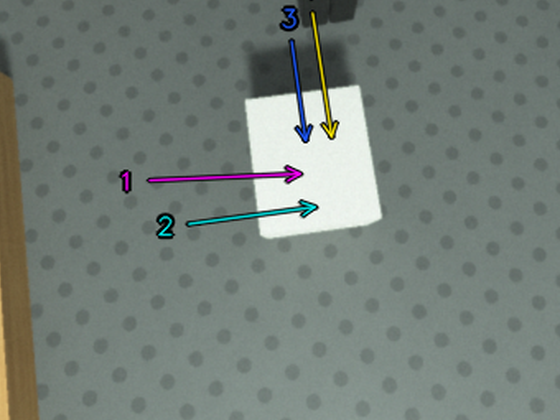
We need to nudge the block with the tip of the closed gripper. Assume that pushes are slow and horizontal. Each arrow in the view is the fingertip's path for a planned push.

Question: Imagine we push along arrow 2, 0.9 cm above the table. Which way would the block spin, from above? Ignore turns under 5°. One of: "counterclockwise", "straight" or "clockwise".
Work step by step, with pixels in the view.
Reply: The push goes from (188, 224) to (315, 207).
In the view, it goes mostly right.
The center of mass is at (310, 166).
The push's line passes below the center of mass.
Pushing right, below the center of mass, turns it counterclockwise.
Answer: counterclockwise
